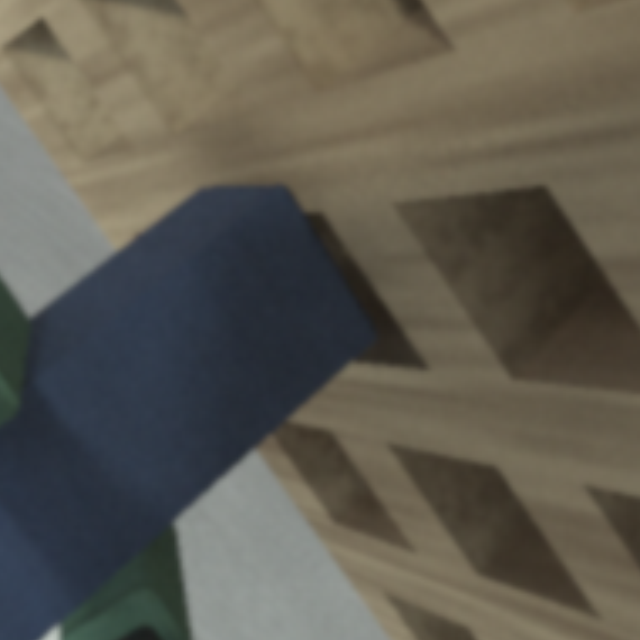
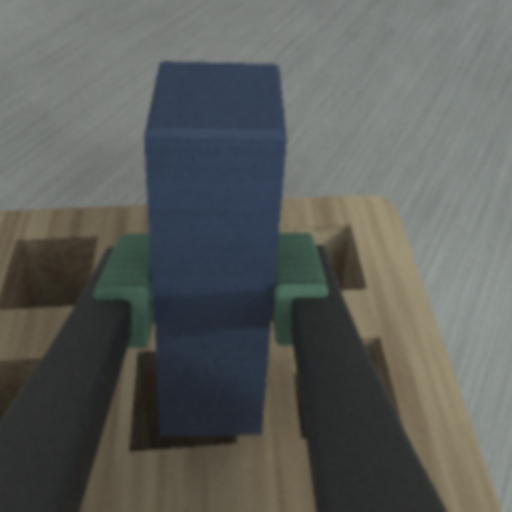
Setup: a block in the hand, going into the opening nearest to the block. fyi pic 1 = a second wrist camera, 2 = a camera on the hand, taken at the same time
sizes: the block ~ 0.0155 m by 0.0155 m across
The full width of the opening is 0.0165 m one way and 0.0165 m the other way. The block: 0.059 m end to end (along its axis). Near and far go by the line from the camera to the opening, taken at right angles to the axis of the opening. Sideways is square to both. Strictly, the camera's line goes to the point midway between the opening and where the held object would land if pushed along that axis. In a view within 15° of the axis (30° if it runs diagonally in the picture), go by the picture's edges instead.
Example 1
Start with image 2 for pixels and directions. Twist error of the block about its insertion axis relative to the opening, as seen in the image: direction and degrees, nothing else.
clockwise 3.2°
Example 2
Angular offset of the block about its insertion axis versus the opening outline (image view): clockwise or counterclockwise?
clockwise
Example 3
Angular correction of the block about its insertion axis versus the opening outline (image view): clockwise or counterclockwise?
counterclockwise
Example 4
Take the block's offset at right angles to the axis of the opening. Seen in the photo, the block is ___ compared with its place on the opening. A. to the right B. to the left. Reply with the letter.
A
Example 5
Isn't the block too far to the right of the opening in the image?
Yes
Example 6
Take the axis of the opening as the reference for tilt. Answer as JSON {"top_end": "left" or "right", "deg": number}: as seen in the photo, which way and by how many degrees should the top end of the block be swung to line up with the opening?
{"top_end": "left", "deg": 1.7}
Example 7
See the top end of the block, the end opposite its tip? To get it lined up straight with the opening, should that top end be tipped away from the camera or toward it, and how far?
Toward the camera, 2.3 degrees.
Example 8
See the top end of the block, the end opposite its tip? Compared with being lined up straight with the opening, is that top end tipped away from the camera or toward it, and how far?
Away from the camera, 2.3 degrees.
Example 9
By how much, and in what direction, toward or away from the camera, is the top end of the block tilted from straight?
2.3° away from the camera
